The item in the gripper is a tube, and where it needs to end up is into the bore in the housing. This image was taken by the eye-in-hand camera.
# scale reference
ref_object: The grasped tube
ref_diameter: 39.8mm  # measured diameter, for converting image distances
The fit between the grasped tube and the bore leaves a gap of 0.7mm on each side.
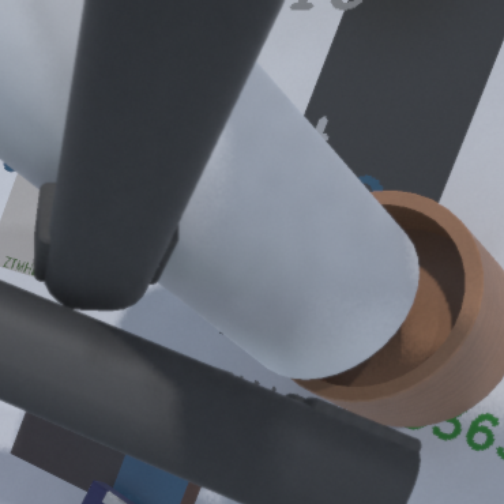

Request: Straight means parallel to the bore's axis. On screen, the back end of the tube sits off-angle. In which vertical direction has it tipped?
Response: Up
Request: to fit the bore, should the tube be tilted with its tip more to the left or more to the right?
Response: left
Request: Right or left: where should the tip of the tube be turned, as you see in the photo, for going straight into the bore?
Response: left
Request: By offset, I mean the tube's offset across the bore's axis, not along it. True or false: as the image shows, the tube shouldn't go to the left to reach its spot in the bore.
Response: True
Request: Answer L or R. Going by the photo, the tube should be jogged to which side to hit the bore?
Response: R
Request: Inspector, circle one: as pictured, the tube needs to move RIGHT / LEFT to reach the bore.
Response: Right
